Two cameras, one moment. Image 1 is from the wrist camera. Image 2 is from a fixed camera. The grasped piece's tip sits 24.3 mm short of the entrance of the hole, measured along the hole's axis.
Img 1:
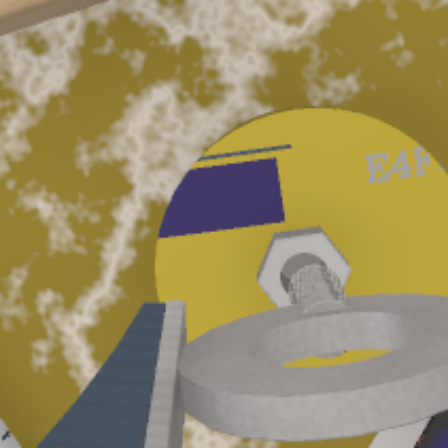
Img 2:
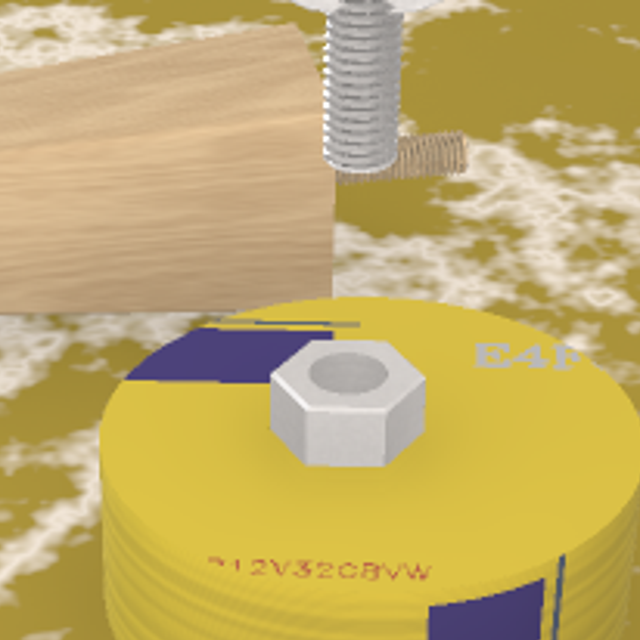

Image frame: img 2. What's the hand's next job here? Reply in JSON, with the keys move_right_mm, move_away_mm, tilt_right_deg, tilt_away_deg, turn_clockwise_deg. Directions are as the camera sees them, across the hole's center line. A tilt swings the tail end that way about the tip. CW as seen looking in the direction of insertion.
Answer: {"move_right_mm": -0.5, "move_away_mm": -3.2, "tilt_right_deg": 0, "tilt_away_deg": 0, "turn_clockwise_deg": 0}
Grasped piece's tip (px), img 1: (314, 289)
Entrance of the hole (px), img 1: (304, 276)
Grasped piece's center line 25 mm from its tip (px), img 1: (329, 335)
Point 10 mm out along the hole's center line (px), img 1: (308, 289)
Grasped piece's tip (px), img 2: (360, 157)
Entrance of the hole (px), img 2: (348, 373)
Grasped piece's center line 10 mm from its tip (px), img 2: (362, 68)
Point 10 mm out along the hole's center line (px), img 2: (350, 292)
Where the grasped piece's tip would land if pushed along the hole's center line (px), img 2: (353, 357)
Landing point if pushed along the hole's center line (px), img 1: (304, 258)
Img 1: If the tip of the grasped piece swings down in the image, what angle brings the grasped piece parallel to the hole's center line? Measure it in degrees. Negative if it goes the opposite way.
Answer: 0
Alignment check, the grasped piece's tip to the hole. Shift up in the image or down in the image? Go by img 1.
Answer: Down
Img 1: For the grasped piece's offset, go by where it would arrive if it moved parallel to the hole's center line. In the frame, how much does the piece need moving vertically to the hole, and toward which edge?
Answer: 3.3 mm, toward the bottom edge
